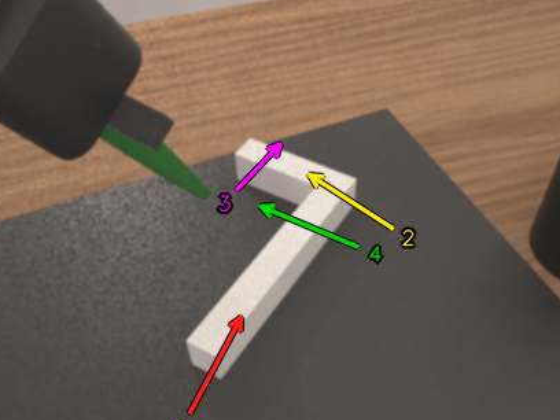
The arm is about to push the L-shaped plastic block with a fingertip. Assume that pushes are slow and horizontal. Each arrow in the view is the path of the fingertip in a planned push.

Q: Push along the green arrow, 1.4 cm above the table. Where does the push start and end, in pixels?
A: From (357, 246) to (261, 206)

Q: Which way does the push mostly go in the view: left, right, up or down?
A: left

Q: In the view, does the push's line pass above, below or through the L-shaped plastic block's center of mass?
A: Above it

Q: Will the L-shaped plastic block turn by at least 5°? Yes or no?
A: Yes
